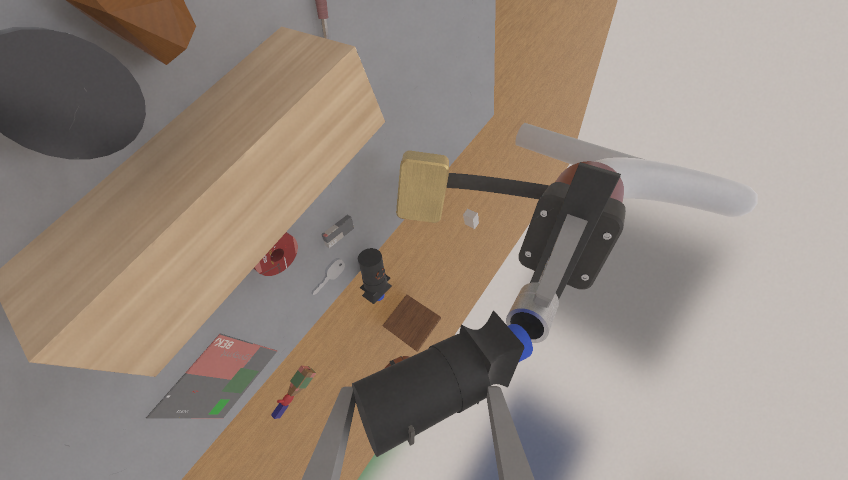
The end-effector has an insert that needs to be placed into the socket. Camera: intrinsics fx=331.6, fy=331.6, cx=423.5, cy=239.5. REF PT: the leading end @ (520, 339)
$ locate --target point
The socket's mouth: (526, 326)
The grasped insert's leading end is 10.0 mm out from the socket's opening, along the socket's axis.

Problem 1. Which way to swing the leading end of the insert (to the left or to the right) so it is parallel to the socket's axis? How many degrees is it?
Left, 31°

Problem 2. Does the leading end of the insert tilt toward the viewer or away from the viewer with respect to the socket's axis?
Toward

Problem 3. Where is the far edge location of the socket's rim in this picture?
(521, 337)

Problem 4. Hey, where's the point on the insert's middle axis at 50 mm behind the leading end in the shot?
(424, 388)

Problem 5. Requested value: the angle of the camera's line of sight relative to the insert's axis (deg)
58°

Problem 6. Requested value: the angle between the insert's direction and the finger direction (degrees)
60°

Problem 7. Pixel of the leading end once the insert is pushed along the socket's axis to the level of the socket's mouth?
(526, 326)
